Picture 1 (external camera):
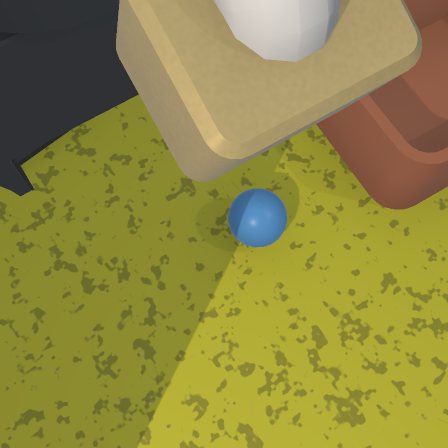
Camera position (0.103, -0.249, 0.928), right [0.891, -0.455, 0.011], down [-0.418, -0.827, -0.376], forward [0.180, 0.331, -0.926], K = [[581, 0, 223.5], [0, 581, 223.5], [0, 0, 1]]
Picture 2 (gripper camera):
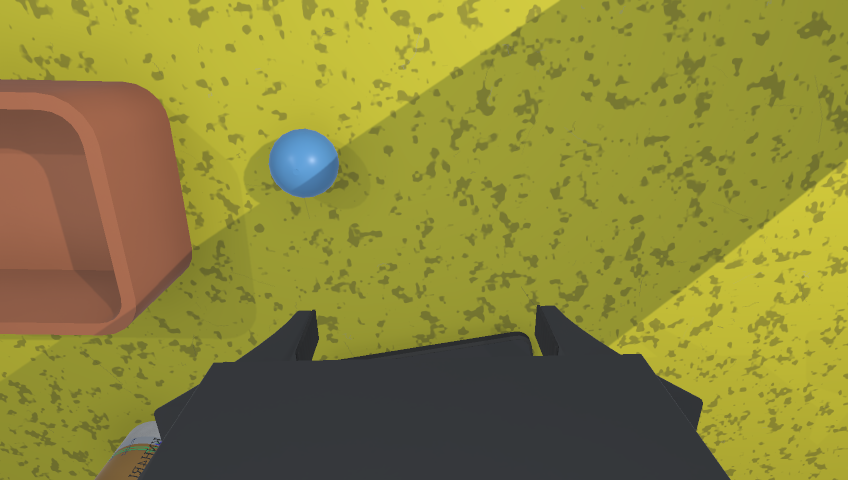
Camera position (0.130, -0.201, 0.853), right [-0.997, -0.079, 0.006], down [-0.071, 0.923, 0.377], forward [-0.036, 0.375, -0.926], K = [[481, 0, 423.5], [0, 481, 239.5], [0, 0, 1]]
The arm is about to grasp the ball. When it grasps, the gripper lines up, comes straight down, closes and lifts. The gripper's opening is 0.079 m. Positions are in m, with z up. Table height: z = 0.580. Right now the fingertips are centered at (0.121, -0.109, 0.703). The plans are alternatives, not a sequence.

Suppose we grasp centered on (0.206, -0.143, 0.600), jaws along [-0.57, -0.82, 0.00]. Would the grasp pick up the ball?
No.

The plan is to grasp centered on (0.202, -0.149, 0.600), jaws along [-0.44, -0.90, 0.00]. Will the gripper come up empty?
Yes
